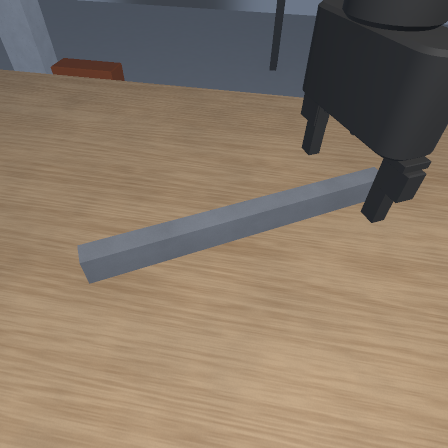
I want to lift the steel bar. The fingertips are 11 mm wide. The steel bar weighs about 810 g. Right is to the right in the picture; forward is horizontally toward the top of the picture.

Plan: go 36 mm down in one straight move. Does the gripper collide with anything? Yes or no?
Yes
